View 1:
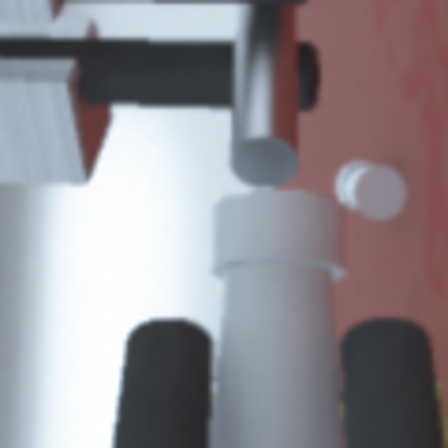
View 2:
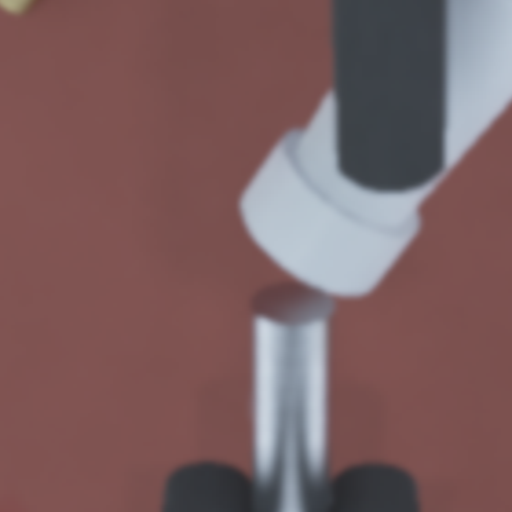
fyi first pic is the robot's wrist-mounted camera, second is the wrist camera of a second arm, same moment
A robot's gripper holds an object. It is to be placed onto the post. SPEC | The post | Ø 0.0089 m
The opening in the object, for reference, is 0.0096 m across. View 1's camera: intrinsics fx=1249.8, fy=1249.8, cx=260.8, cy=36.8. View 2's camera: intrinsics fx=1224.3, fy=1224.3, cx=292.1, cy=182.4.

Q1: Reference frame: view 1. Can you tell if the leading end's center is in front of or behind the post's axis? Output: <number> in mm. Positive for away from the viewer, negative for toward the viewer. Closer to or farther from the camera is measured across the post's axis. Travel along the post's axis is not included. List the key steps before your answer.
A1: View 1: leading end at (278, 207), post at (264, 162)
View 2: leading end at (308, 240), post at (292, 303)
Let g be the gap along the axis, d the offset away from view 1's camera, and s the offset to the right in view 1
s ≈ 1.9 mm
In view 1 it looks 5.4 mm out along the axis: 0.67 g + 0.75 d - 0.01 s = 5.4
In view 2 it looks 1.6 mm across the axis (right is positive): 1.0 d + 0.07 s = 1.6
Solving: g = 6.4 mm, d = 1.5 mm
Final answer: 1.5

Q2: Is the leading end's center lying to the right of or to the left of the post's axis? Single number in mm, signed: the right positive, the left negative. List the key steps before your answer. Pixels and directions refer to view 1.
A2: Leading end at (278, 207), post at (264, 162)
Gap along the axis ≈ 6.5 mm
Pushed straight on, it lands at (278, 171)
Its miss has a component of 14.5 px to the right
Scale that way ≈ 7.84 px/mm
Offset = 14.5 / 7.84 = 1.8 mm
Final answer: 1.8

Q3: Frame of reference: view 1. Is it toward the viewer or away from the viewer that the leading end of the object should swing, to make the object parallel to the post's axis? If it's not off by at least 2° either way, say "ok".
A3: away

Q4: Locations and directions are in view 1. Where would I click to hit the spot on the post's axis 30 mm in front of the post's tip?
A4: (261, 349)

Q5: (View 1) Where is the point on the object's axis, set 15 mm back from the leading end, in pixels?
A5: (277, 329)

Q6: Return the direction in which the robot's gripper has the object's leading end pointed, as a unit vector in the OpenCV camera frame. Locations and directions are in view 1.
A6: [0.01, -0.92, 0.38]

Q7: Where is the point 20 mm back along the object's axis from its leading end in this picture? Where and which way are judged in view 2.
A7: (418, 90)

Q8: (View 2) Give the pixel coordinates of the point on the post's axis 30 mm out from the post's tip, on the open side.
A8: (295, 29)

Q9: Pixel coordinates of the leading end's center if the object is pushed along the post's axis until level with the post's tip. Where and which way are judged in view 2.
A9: (307, 294)
